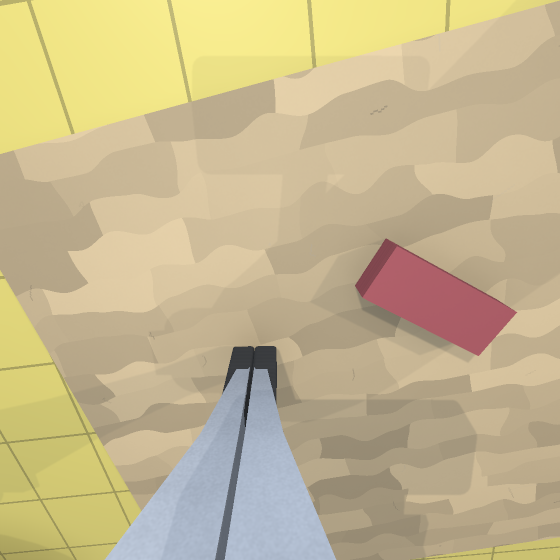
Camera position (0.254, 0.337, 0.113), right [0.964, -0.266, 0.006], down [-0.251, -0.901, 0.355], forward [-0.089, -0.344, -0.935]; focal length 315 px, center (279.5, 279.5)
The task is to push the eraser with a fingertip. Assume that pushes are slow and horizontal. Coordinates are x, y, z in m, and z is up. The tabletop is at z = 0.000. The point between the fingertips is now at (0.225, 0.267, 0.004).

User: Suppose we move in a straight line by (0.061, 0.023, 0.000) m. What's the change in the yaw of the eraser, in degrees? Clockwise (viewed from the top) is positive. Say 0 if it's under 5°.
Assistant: 37
